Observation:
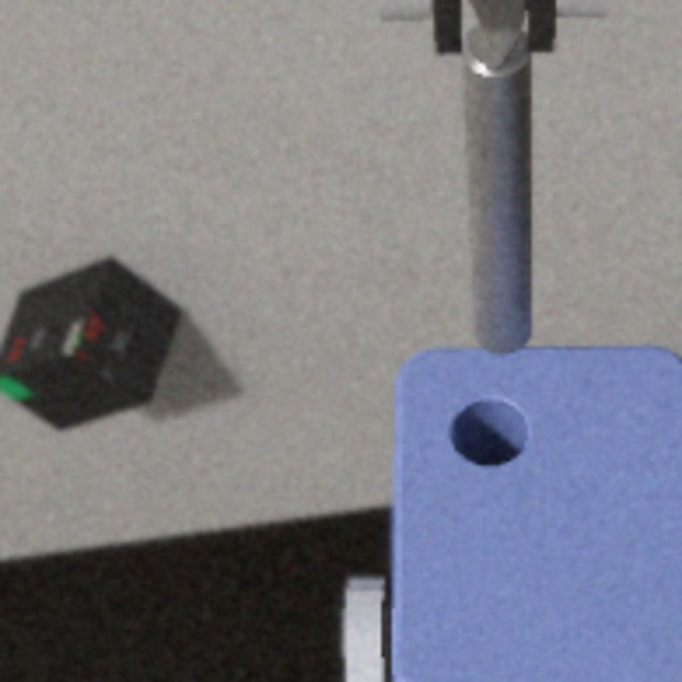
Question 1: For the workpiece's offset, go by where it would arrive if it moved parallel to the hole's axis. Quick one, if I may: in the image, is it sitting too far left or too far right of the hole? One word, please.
right
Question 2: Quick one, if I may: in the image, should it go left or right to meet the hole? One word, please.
left
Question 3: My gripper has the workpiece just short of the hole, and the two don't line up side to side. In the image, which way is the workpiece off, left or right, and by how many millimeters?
Right, 1.1 mm
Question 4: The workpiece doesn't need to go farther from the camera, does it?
No, it doesn't.
